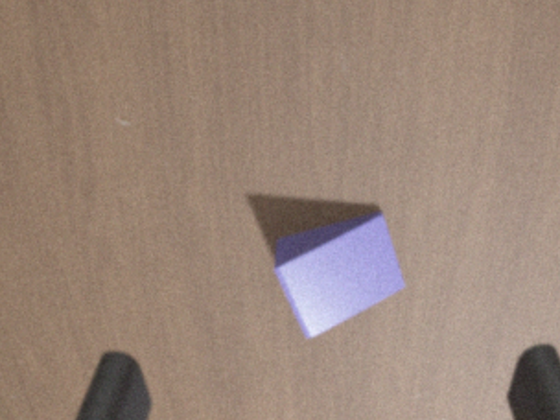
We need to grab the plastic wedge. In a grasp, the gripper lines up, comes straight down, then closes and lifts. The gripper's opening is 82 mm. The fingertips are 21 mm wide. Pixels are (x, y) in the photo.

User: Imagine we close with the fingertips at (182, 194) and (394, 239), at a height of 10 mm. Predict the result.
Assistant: It slips out of the fingers as they lift.
